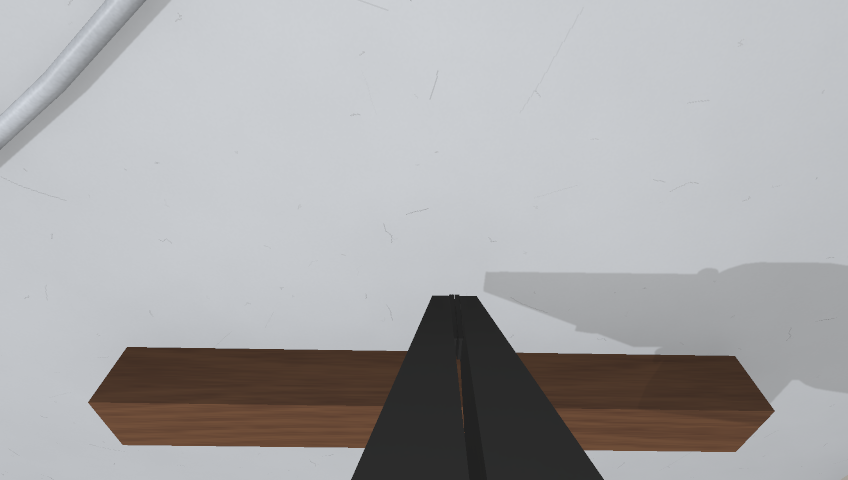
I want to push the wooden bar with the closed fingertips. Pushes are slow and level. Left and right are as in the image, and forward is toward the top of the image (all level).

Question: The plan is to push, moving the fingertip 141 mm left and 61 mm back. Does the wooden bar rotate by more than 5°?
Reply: Yes.

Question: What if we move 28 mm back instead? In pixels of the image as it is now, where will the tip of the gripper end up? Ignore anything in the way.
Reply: (449, 361)

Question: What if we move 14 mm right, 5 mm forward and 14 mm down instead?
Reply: (495, 261)

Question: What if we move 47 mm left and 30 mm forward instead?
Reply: (275, 221)

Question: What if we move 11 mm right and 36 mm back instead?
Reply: (480, 375)
